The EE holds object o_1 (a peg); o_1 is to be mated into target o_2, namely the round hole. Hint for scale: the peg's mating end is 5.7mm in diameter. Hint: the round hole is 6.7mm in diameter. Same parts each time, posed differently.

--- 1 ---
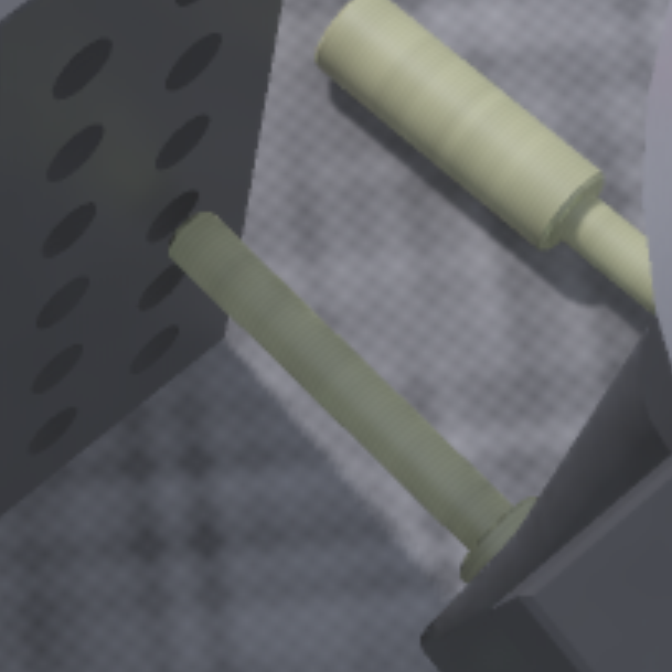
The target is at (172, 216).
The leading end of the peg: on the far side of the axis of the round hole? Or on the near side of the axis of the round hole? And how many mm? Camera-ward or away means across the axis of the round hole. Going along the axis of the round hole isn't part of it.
0.0 mm
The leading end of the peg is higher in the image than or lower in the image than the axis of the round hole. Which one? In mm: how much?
0.0 mm
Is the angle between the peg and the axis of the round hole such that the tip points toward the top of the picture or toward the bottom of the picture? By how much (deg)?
0.0 deg
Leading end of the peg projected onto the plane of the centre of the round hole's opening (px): (172, 216)
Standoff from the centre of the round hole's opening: 1.9 mm

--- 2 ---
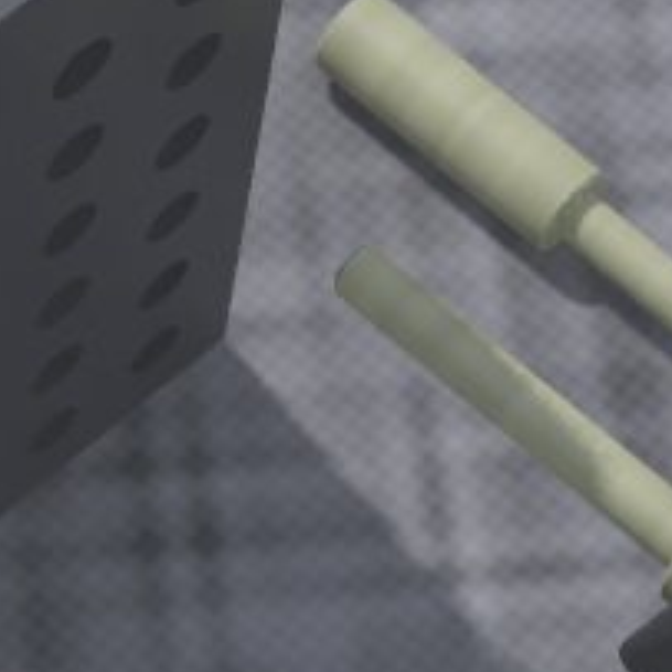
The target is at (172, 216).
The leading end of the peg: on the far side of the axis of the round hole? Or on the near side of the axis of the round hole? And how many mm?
Near side, 2.2 mm
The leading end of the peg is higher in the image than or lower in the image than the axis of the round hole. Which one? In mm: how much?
Higher, 8.2 mm
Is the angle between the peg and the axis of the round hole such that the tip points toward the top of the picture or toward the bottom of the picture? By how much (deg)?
Down, 4.2 deg
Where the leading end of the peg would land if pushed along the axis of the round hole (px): (228, 147)
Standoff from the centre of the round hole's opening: 16.3 mm

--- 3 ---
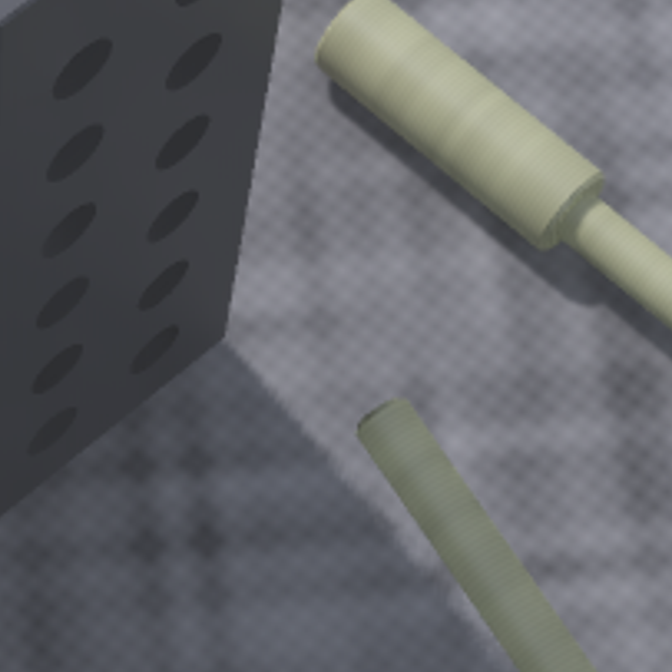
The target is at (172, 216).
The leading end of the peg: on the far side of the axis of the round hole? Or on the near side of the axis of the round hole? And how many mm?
Far side, 2.2 mm
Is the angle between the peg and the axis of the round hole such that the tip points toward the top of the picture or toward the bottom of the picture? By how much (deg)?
Up, 10.6 deg
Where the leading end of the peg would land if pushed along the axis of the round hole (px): (180, 219)
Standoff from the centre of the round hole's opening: 26.7 mm

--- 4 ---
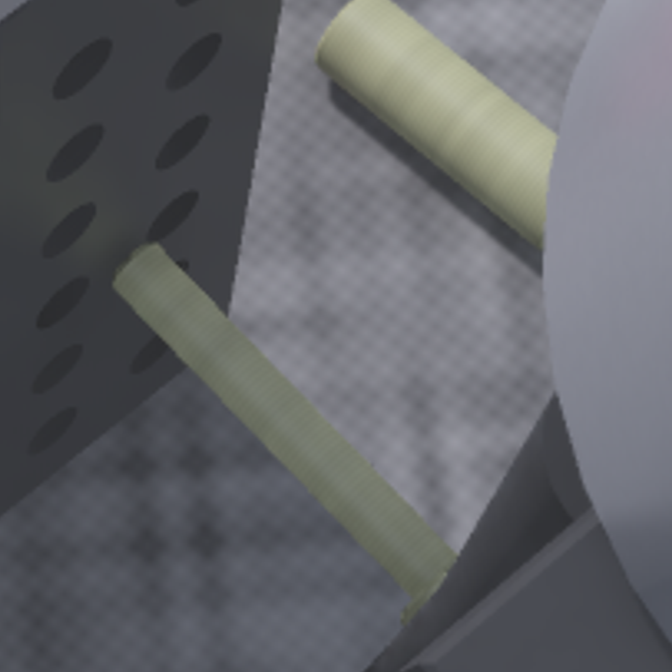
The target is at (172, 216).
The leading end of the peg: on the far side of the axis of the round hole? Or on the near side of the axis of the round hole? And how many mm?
Near side, 1.2 mm
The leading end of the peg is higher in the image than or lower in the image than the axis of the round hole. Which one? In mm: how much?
Lower, 5.7 mm
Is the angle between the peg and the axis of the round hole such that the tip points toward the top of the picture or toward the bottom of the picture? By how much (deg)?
Up, 1.3 deg
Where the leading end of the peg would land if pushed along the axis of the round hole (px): (126, 257)
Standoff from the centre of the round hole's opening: 0.4 mm

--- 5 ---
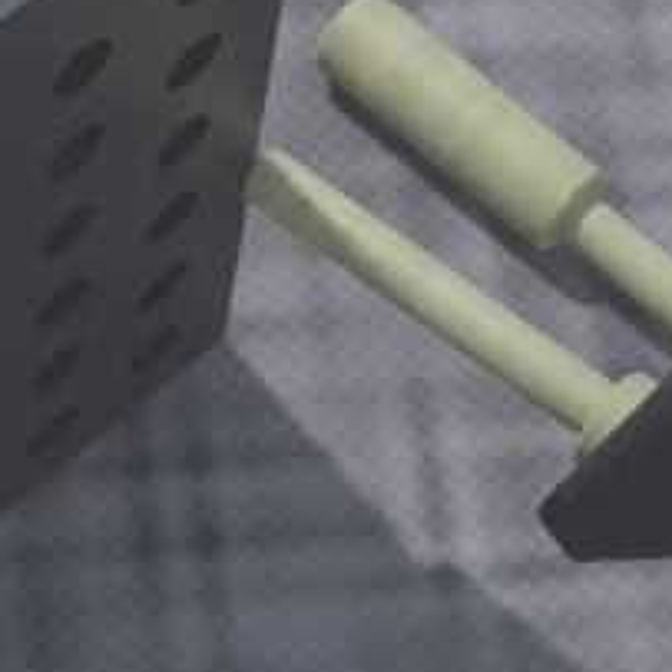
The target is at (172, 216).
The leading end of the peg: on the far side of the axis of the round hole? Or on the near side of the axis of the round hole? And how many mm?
Far side, 7.6 mm
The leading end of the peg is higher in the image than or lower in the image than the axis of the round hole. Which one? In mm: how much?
Higher, 8.6 mm
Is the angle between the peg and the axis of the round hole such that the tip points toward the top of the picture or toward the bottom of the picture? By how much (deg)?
Down, 8.1 deg
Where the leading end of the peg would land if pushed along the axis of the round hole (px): (254, 168)
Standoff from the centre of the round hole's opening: 0.5 mm

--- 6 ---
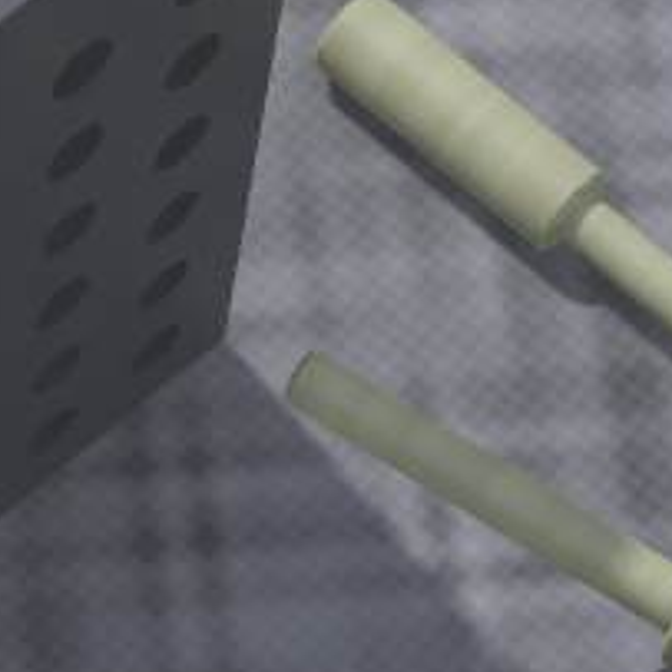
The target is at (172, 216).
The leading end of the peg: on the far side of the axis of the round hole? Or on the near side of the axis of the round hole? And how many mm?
Near side, 0.8 mm
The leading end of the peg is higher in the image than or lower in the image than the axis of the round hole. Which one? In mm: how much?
Lower, 2.2 mm
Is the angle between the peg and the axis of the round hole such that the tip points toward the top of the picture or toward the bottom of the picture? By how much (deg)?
Down, 13.1 deg
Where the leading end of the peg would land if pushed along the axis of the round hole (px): (153, 232)
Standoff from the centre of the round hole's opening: 19.6 mm

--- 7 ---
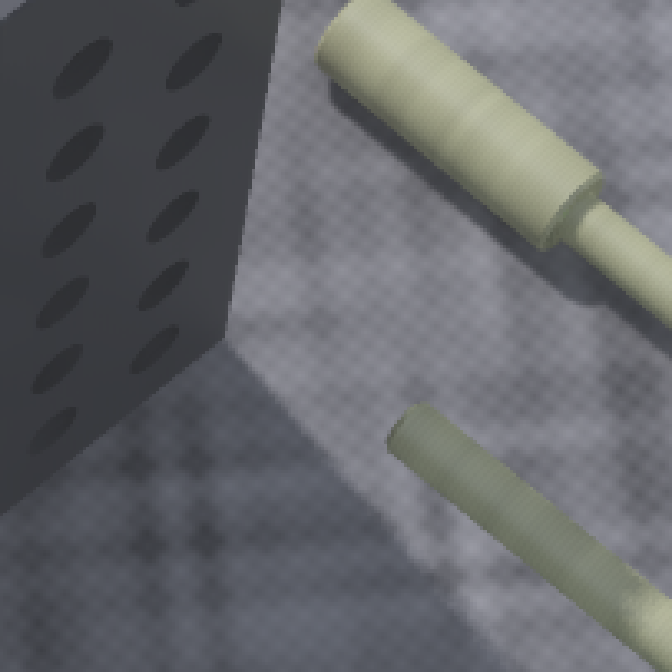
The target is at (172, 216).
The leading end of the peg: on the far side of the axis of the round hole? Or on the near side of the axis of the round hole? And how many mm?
Far side, 1.9 mm
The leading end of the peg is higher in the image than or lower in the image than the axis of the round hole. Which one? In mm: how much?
Higher, 1.2 mm
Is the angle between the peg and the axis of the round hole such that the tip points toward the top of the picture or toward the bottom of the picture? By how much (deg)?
Down, 5.1 deg
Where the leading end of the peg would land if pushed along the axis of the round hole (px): (186, 211)
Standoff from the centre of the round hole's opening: 29.1 mm

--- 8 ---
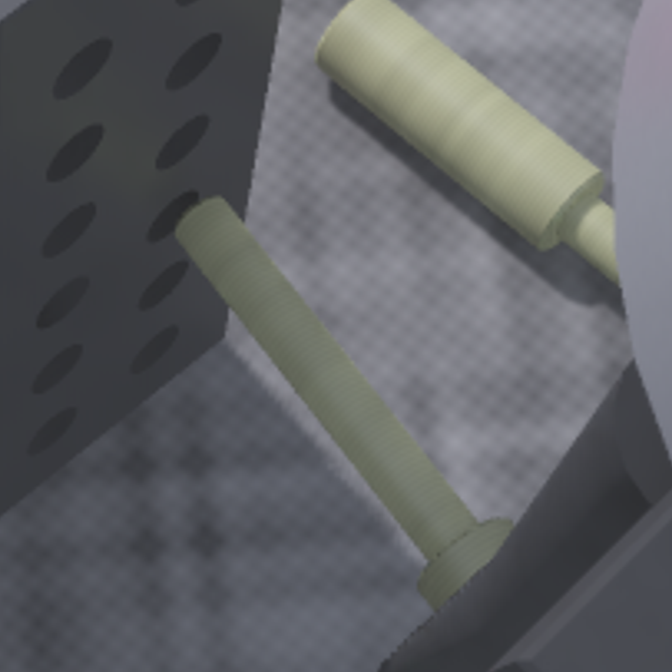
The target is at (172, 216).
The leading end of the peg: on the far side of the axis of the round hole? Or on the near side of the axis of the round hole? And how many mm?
Near side, 0.7 mm
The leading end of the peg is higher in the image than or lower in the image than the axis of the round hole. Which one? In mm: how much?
Higher, 1.7 mm
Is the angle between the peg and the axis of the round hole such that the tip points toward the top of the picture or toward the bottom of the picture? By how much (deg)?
Up, 7.1 deg
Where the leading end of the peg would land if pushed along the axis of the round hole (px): (183, 201)
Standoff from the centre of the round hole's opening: 1.7 mm
